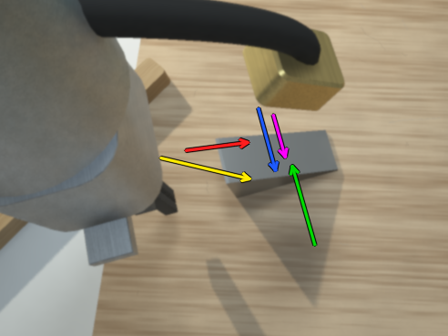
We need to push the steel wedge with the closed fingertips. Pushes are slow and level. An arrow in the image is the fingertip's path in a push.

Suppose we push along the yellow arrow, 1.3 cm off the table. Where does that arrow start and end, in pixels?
From [161, 158] to [249, 178]

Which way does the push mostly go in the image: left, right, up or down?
right

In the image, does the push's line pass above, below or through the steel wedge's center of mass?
Below it

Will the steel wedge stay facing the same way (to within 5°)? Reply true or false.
false
